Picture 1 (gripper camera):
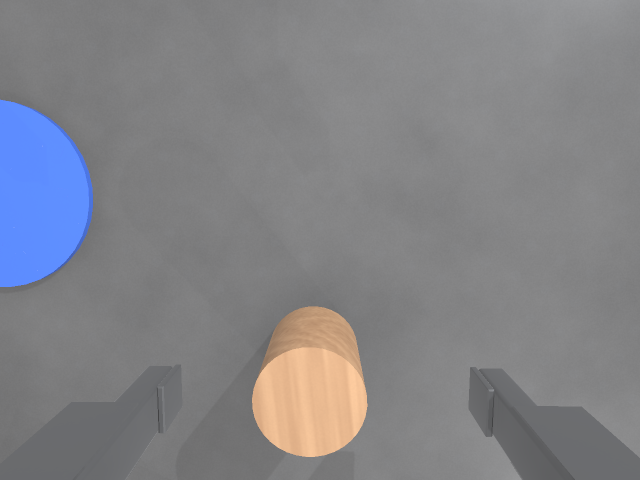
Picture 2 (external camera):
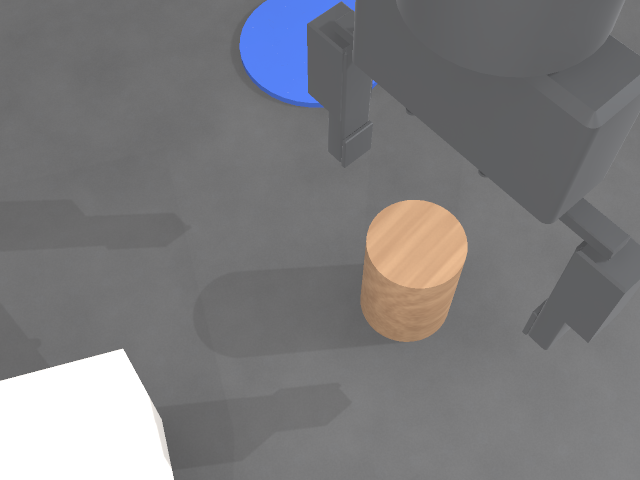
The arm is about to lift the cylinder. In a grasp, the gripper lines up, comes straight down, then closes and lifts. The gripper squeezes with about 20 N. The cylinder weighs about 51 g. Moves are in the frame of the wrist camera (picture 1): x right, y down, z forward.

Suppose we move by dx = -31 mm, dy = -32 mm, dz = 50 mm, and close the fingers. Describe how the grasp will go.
The fingers miss it, and close on air.
